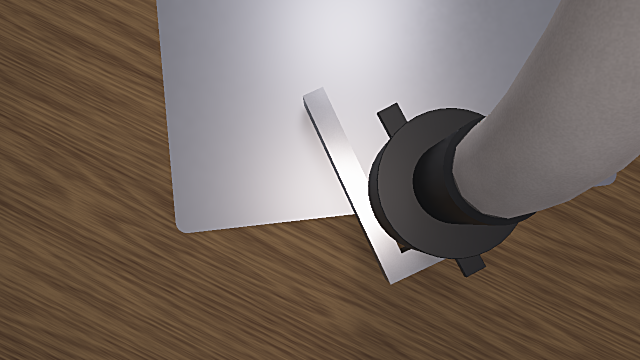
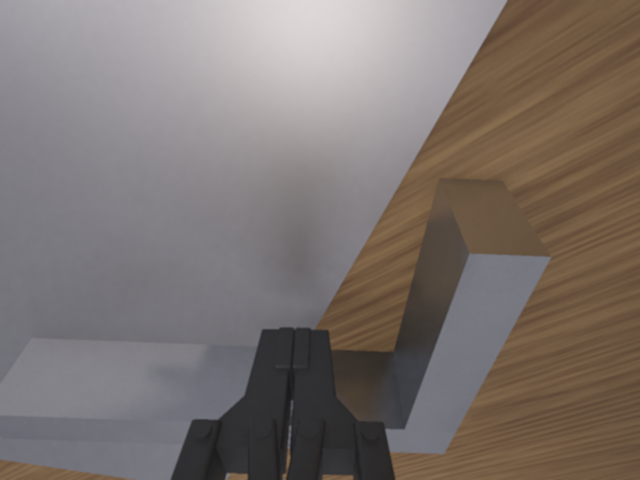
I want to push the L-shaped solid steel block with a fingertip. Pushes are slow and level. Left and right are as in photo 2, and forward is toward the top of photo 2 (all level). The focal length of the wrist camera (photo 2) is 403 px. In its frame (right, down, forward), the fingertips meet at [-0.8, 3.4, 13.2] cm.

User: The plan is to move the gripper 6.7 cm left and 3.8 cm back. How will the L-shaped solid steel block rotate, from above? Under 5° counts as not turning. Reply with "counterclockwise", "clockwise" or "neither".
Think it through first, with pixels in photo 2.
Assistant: The push goes from [296, 344] to [128, 400].
In photo 2, it goes mostly left.
The center of mass is at [292, 372]. Projected to the push's height, it's at [292, 379].
The push's line passes above the center of mass.
Pushing left, above the center of mass, turns it counterclockwise.
Answer: counterclockwise

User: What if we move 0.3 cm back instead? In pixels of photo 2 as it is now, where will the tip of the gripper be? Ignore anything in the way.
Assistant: [296, 349]

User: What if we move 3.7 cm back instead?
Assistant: [299, 402]
